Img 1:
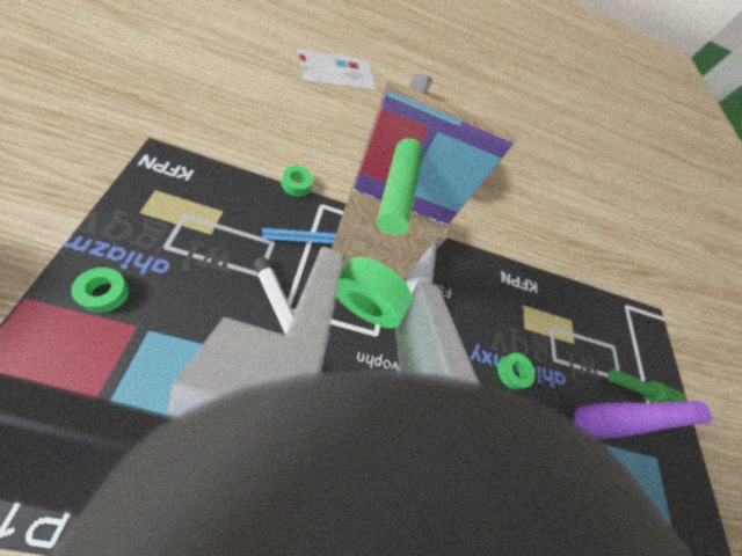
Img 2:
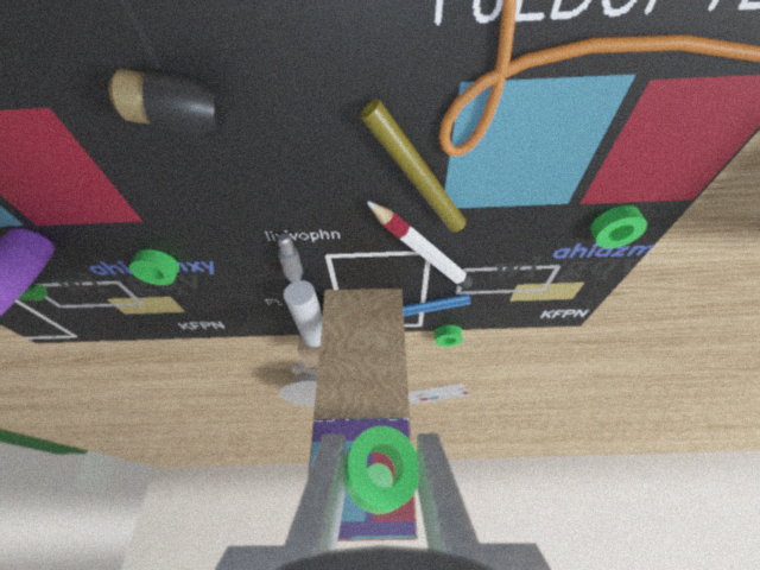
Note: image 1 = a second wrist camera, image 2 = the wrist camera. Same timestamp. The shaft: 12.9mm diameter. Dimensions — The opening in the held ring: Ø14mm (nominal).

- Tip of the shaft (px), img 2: (377, 479)

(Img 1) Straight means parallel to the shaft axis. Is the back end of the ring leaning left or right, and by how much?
Left, 17°

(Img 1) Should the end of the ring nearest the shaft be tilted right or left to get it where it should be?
left
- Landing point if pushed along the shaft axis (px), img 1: (392, 224)
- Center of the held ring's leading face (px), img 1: (379, 282)

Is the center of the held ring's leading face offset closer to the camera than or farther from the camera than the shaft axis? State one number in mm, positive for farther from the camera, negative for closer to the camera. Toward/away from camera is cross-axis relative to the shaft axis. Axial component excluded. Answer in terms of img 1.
0

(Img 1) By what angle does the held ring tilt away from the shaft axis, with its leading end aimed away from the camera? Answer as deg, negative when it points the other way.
-3

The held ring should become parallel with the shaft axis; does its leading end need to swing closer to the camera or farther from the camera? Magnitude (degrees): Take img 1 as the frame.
Farther, 3 degrees
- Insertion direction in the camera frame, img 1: [0.21, -0.84, 0.50]
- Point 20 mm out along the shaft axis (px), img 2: (377, 473)
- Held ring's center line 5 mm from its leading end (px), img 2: (381, 468)
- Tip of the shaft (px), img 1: (392, 224)
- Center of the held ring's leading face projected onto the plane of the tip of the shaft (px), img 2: (377, 480)
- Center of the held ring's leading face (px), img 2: (377, 471)

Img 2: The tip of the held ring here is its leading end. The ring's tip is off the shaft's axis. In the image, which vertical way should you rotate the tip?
Up

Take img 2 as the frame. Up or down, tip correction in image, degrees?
Up 6°
